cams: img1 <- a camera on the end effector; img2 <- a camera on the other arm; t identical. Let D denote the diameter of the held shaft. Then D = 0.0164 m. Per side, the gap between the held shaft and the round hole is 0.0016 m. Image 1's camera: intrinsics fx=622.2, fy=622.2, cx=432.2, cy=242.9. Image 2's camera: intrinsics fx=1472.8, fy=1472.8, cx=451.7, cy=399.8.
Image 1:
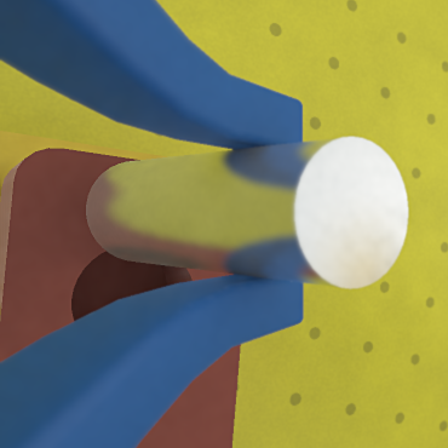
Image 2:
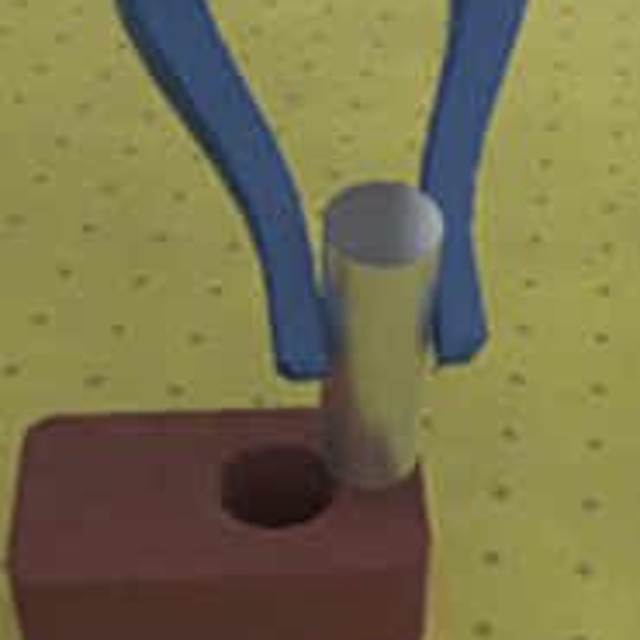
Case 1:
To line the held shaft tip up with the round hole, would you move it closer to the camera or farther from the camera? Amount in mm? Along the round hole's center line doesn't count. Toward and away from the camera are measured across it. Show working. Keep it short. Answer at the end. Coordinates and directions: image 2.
Image 2: tip at [368, 447], round hole at [276, 485]
Image 1: tip at [139, 211], round hole at [136, 300]
Let g be the gap along the axis, d the offset away from image 2's camera, and s the offset to the right in image 2
s ≈ 14.9 mm
In image 2 it looks 5.7 mm out along the axis: 0.71 g + 0.71 d - 0.03 s = 5.7
In image 1 it looks -5.5 mm out along the axis: 0.25 g - 0.93 d - 0.29 s = -5.5
Solving: g = 5.8 mm, d = 2.8 mm
=> 2.8 mm closer
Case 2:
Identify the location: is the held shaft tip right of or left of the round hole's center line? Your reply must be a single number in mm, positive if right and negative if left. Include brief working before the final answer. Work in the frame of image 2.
Tip at [368, 447], round hole at [276, 485]
Gap along the axis ≈ 5.8 mm
Pushed straight in, it lands at [367, 472]
Its miss has a component of 91.0 px right
Scale that way ≈ 6.11 px/mm
Offset = 91.0 / 6.11 = 14.9 mm
=> 14.9
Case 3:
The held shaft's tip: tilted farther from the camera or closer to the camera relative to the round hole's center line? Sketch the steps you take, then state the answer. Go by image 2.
If it were straight, the held shaft would be seen about 47° from end-on
It's seen about 36° from end-on
Its back end leans 47 - 36 = 11° closer to the camera, so its tip points farther from the camera
=> Farther
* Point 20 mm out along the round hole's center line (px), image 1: [170, 313]
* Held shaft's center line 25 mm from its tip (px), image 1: [222, 212]
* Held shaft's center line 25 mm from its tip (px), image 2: [374, 350]
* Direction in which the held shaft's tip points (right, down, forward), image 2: [-0.08, 0.61, 0.79]
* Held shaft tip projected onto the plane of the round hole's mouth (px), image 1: [131, 212]
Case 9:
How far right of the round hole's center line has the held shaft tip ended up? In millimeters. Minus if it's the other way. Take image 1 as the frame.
-0.7
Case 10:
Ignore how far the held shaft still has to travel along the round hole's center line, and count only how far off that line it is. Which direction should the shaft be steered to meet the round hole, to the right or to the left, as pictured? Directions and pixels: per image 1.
It should be steered to the right.
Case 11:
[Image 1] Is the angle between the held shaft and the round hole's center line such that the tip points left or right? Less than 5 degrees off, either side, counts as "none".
Left
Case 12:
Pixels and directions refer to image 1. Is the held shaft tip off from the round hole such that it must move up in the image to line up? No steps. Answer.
No
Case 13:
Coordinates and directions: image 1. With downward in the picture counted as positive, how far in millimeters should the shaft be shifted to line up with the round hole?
+15.2 mm
